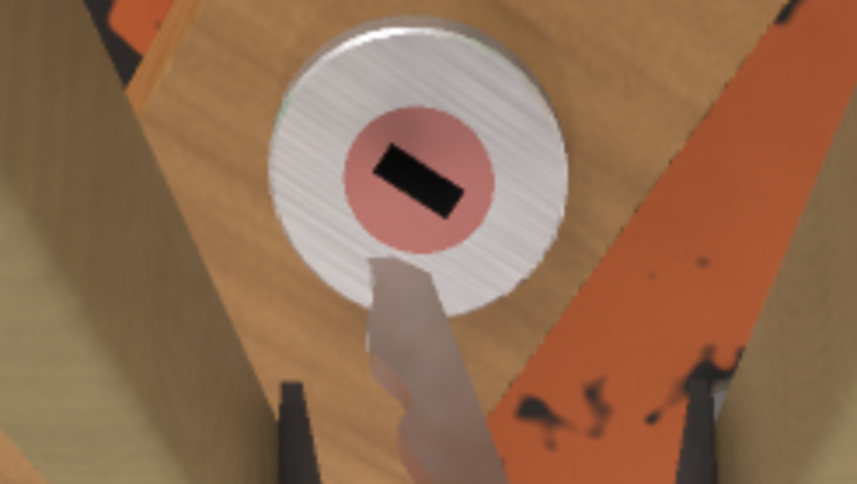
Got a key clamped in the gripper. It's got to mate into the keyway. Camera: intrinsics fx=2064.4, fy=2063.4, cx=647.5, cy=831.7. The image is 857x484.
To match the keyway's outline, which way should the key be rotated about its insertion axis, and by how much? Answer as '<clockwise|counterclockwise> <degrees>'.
clockwise 34

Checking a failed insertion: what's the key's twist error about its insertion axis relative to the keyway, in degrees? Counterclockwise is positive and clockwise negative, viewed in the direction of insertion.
34°

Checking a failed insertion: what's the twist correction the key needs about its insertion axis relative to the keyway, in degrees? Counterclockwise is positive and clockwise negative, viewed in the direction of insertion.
-34°

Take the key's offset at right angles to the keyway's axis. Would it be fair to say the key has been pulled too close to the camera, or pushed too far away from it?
pushed

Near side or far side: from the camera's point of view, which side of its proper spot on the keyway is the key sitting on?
Far side

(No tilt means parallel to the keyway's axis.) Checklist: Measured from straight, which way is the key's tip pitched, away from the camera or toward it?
The tip is pitched 6° toward the camera.

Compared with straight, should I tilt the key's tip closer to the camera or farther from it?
Farther from the camera.

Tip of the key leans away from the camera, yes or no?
No

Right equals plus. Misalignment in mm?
-2.7 mm

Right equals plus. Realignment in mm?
2.7 mm

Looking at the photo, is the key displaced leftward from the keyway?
Yes

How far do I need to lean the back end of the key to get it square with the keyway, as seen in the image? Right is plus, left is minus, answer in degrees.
-12°

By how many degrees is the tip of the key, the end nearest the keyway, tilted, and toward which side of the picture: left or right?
12° to the left
